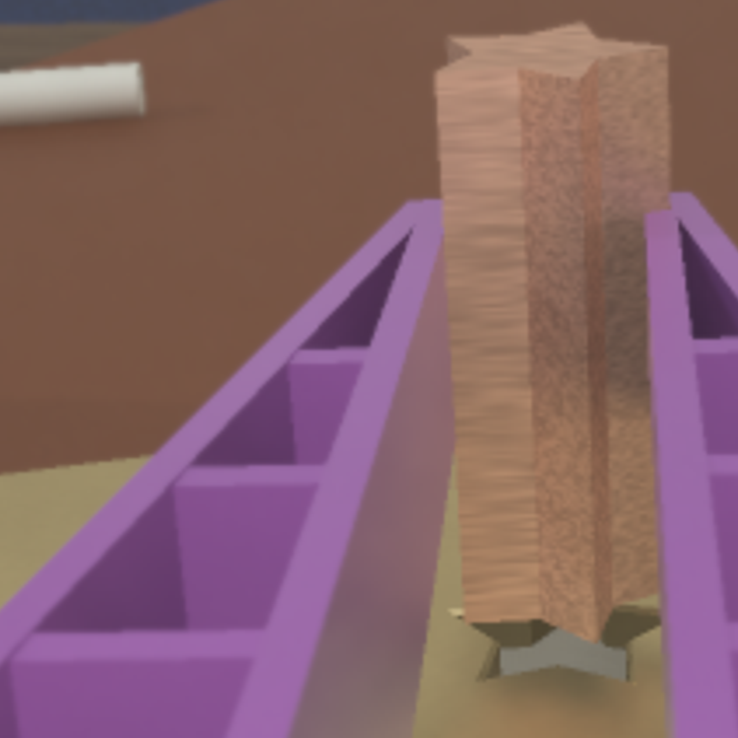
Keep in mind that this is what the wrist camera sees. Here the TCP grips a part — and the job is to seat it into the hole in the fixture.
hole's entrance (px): (563, 629)
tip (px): (561, 589)
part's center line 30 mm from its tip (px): (542, 76)
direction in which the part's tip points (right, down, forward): [0.05, 0.95, 0.32]
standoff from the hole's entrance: 2.5 mm
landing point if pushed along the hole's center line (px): (563, 629)
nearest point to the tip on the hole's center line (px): (561, 589)
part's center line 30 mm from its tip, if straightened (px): (537, 73)
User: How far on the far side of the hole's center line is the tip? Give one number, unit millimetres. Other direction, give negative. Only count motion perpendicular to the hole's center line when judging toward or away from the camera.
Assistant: 0.0
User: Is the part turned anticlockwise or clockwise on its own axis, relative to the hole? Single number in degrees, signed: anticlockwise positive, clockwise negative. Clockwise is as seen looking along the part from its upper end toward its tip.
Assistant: -15
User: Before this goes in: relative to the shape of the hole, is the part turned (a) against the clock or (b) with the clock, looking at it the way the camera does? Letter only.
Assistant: b
